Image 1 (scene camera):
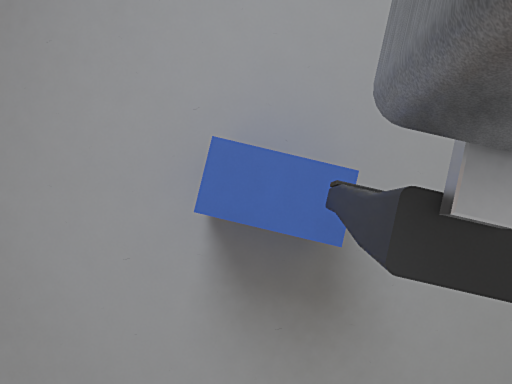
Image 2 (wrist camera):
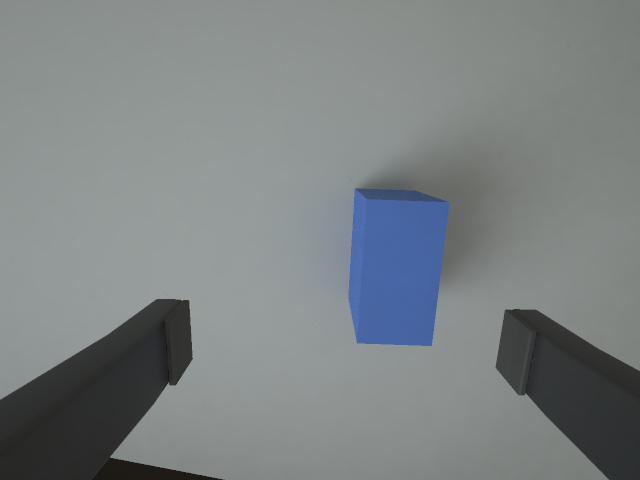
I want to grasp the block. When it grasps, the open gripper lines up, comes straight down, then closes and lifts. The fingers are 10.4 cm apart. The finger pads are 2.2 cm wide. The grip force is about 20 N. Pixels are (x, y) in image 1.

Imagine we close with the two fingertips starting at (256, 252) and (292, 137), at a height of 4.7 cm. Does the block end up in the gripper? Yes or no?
Yes
